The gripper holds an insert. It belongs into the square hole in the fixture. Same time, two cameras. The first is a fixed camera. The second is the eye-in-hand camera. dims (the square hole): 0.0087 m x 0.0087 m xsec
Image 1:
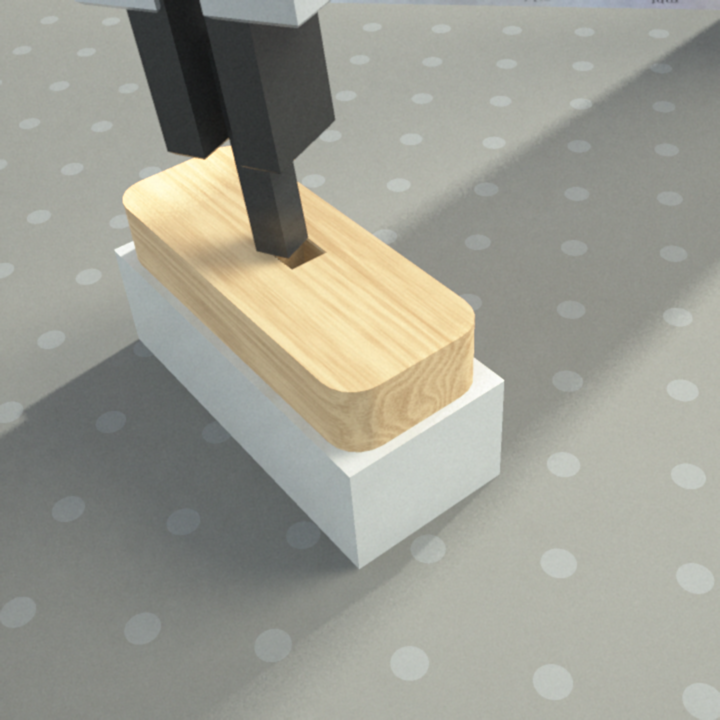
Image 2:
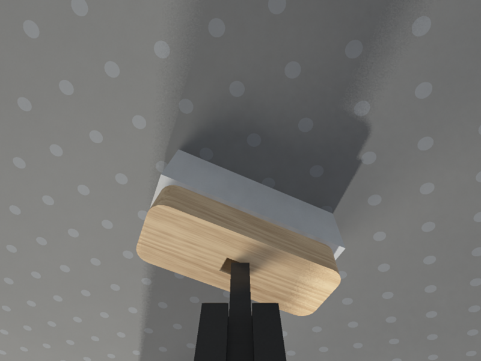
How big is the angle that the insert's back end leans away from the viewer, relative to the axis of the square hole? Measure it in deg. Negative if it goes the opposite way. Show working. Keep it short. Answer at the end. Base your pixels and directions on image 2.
If it were straight, the insert would be seen about 47° from end-on
It's seen about 46° from end-on
Its back end leans 47 - 46 = 1° toward the viewer, so its tip points away from the viewer
Answer: -1
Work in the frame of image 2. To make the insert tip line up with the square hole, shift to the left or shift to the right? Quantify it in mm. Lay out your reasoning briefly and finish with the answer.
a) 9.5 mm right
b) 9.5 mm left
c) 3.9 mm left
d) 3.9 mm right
Tip at [240, 269], square hole at [232, 267]
Gap along the axis ≈ 0.5 mm
Pushed straight in, it lands at [240, 268]
Its miss has a component of 8.3 px to the right
Scale that way ≈ 2.13 px/mm
Offset = 8.3 / 2.13 = 3.9 mm
Answer: c
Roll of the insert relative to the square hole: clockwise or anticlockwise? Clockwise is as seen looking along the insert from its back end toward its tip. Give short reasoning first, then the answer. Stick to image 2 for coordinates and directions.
Across its tip, its midline runs from [231, 269] to [249, 269]
Matched to the square hole, that would run from [231, 266] to [248, 271]
So it's rolled about 23° anticlockwise
Answer: Anticlockwise
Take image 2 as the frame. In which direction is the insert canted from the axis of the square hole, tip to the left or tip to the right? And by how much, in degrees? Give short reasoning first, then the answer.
Tip at [240, 269]
30 mm back along its center line: [240, 330]
If it were straight, that would be at [234, 330]
The difference has a component of 6.0 px to the right
At about 2.68 px/mm, that's 6.0 / 2.68 = 2.2 mm
Its back end leans asin(2.2 / 30) = 4° that way, so its tip points to the left
Answer: Left, 4°
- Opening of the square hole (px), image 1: [296, 251]
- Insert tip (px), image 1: [282, 244]
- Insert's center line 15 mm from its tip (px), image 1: [269, 186]
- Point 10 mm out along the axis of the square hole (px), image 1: [291, 213]
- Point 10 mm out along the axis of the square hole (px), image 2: [229, 284]
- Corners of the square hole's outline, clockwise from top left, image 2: [227, 258], [244, 264], [237, 276], [220, 270]
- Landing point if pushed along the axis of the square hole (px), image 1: [282, 246]
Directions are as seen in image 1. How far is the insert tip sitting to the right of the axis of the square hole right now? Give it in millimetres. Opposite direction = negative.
-2.9
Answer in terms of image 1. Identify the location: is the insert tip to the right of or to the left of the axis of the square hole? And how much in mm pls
Left, 2.9 mm
